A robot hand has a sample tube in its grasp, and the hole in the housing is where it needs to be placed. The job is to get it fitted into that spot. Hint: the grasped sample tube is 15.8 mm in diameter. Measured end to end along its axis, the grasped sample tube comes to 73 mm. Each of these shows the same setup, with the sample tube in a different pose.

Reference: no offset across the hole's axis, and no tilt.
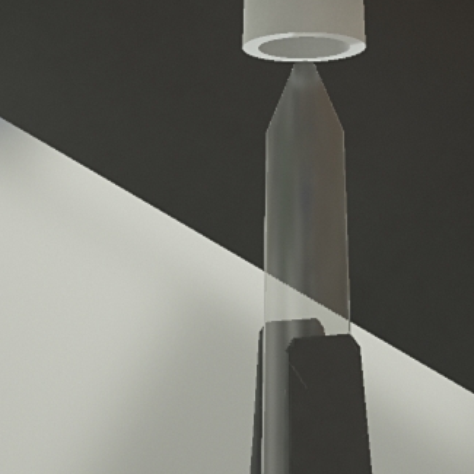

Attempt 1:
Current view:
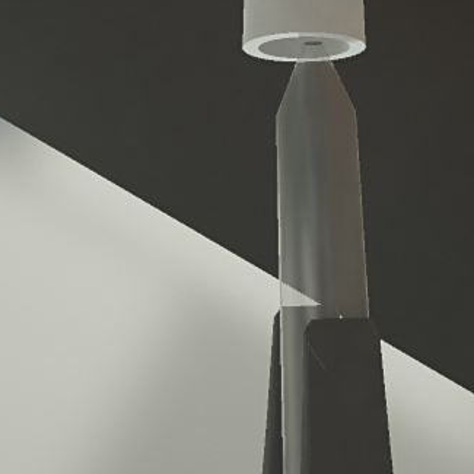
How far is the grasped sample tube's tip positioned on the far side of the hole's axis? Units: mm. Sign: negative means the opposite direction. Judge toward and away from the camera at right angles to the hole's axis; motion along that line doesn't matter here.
-5.4
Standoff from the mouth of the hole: 0.2 mm
